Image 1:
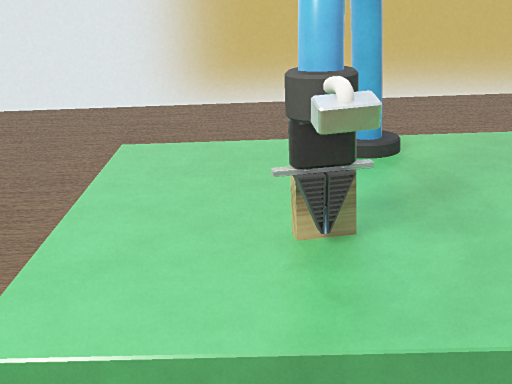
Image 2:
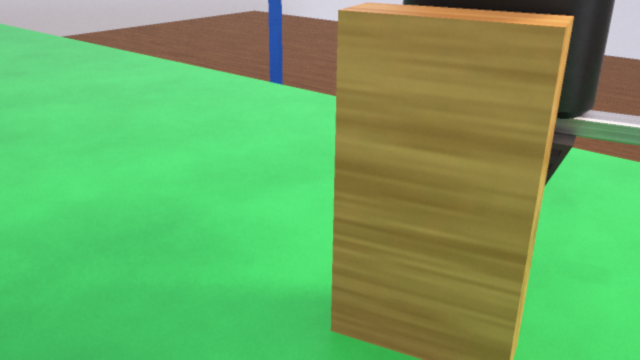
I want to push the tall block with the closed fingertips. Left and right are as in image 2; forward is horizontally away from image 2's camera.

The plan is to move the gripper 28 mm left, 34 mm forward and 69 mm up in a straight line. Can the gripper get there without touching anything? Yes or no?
Yes
